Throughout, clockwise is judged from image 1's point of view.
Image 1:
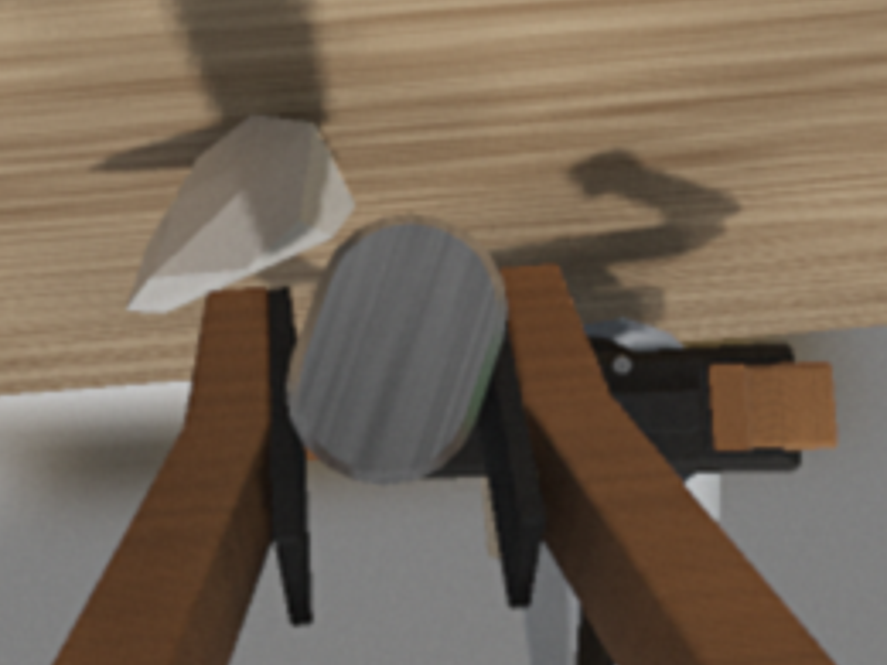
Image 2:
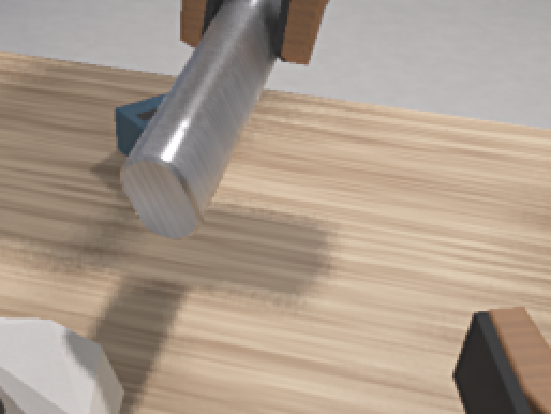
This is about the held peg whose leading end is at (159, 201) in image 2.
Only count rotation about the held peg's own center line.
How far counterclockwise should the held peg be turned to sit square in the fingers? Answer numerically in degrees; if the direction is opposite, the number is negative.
23
